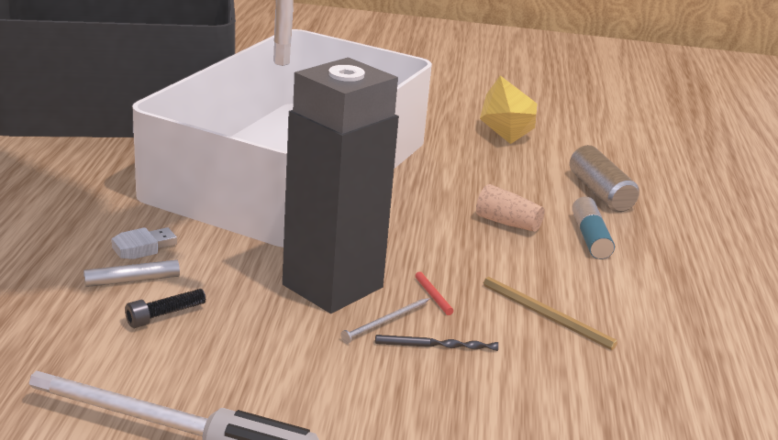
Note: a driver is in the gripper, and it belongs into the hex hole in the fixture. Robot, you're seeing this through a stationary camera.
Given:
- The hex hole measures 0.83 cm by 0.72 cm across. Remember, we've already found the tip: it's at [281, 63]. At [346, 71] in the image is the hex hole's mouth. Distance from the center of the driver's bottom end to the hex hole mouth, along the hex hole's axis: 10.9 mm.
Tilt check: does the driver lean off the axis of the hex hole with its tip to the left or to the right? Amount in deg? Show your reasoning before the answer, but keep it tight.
Tip at [281, 63]
20 mm back along its center line: [283, 19]
If it were straight, that would be at [282, 18]
The difference has a component of 0.9 px to the right
At about 2.37 px/mm, that's 0.9 / 2.37 = 0.4 mm
Its tail end leans asin(0.4 / 20) = 1° that way, so its tip points to the left
Final answer: Left, 1°
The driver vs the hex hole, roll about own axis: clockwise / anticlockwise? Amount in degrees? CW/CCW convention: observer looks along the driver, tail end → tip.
Unclear from this view: somewhere between 21° clockwise and 7° anticlockwise. A closer look or another angle would help.
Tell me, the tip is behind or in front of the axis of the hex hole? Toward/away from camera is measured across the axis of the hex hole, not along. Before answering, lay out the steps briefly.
Tip at [281, 63], hex hole at [346, 71]
Gap along the axis ≈ 10.9 mm
Pushed straight in, it lands at [280, 86]
Its miss has a component of 19.4 px toward the viewer
Scale that way ≈ 0.79 px/mm
Offset = 19.4 / 0.79 = 24.6 mm
Final answer: In front
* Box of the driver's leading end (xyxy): [274, 60, 288, 65]
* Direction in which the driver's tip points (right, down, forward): [-0.10, 0.86, 0.50]
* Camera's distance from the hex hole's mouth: 48.5 cm
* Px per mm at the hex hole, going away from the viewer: 0.8
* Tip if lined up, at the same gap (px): [348, 48]
